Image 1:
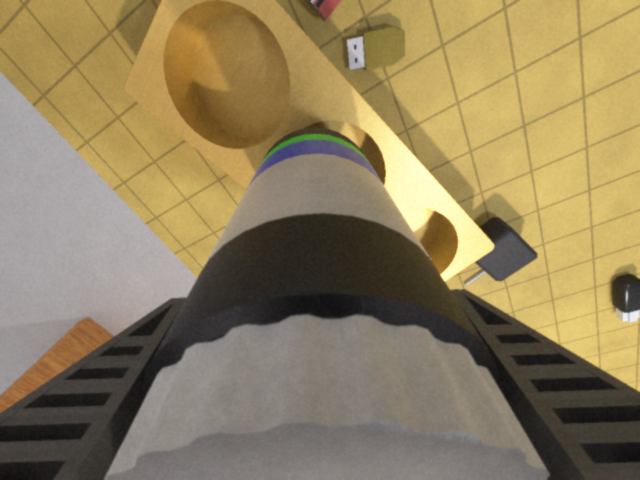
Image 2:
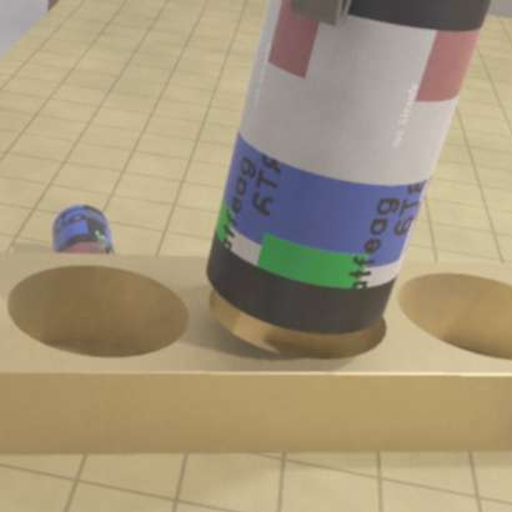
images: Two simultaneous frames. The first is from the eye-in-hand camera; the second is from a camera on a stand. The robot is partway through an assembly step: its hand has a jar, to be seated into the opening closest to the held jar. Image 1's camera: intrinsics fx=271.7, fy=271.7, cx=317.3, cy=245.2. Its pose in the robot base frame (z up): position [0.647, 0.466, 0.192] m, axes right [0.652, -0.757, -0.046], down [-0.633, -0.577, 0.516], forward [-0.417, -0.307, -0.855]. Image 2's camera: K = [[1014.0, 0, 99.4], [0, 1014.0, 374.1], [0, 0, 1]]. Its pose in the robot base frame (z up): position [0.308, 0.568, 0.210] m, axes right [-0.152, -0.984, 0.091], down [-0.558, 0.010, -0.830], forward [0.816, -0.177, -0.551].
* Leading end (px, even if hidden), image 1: (315, 187)
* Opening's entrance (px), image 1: (331, 179)
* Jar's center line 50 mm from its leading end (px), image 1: (316, 231)
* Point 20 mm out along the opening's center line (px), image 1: (330, 190)
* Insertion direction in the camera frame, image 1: [0.05, -0.52, 0.86]
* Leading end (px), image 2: (293, 291)
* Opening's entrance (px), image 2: (297, 311)
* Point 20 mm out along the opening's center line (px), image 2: (308, 261)
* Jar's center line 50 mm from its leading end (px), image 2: (332, 155)
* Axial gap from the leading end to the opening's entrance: 11.6 mm
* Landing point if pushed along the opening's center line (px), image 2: (287, 320)
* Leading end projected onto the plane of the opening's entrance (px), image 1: (316, 180)
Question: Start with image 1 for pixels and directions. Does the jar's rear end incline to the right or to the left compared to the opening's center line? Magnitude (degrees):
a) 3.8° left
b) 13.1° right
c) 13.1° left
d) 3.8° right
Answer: d
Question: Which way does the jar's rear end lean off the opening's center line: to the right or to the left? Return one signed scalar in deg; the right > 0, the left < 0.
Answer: 3.8
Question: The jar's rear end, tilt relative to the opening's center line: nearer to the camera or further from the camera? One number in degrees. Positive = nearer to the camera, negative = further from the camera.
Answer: -1.2
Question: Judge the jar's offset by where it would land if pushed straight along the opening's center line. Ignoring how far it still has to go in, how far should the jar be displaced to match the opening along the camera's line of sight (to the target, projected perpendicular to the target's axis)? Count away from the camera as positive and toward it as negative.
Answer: -1.7 mm
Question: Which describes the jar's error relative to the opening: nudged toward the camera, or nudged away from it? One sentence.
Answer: It's nudged away from the camera.
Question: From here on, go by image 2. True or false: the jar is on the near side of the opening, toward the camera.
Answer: True
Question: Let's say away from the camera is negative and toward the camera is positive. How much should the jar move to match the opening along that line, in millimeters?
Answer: -8.4 mm
